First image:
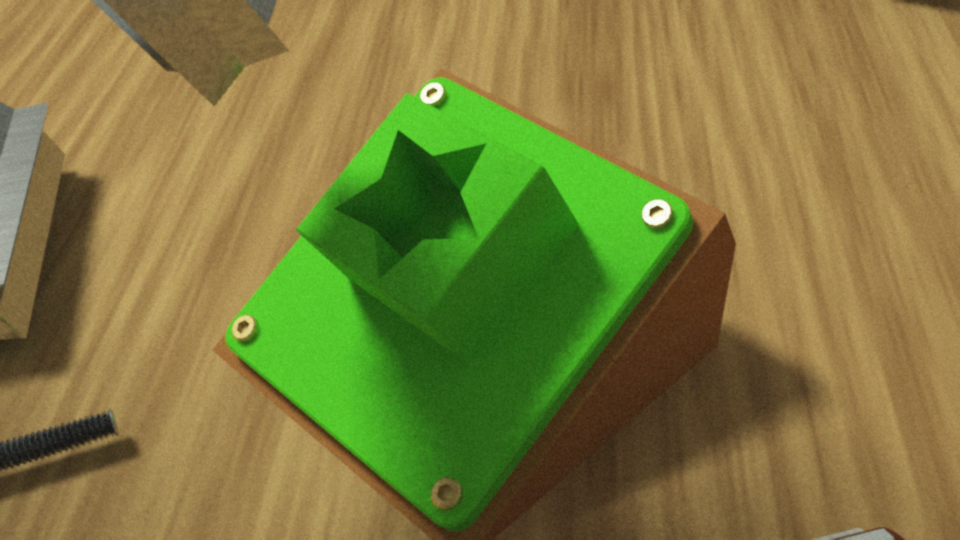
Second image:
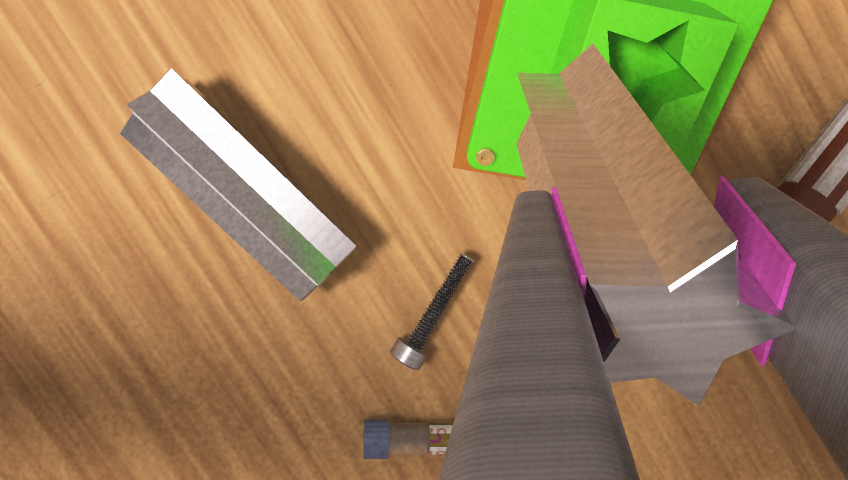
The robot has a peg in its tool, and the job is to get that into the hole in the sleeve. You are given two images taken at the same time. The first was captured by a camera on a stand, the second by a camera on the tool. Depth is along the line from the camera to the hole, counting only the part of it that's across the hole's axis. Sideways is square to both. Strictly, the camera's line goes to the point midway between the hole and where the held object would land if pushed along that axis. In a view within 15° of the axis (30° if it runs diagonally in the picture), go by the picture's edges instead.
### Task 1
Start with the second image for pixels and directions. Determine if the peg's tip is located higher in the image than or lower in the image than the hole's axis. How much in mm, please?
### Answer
5.4 mm higher
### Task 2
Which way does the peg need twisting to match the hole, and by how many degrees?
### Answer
Clockwise, 15°
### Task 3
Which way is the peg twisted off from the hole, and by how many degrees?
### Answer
Counterclockwise, 15°
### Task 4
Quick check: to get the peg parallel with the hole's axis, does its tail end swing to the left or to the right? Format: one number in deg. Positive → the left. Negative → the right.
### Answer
-1
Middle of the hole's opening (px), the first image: [414, 198]
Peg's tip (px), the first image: [233, 43]
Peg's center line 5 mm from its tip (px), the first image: [216, 25]
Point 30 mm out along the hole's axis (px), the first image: [338, 109]
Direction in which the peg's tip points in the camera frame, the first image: [0.38, 0.43, 0.82]
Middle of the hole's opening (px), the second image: [644, 78]
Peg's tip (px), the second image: [568, 104]
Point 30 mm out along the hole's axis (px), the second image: [685, 124]
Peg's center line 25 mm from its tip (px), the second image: [593, 156]
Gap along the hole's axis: 32.1 mm
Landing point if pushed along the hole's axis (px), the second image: [542, 58]
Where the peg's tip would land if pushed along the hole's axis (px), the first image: [321, 140]
